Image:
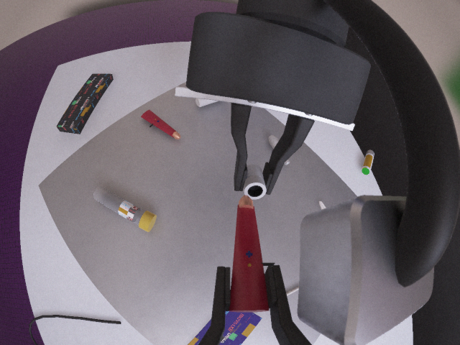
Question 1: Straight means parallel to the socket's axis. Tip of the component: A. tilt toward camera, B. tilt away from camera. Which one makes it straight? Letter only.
B

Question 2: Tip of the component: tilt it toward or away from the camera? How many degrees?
Away, 4°

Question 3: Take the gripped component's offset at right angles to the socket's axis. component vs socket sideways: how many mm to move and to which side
7.5 mm, right

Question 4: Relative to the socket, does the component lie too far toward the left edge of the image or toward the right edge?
It lies too far toward the left edge.

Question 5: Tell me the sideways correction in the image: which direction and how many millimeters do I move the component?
Right, 7.5 mm

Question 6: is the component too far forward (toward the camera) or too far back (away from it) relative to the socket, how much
too far forward, 2.0 mm

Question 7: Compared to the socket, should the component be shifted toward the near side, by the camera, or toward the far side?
Toward the far side, 2.0 mm.

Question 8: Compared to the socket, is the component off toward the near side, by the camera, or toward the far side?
Toward the near side, 2.0 mm.

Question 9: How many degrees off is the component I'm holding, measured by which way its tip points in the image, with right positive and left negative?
2°
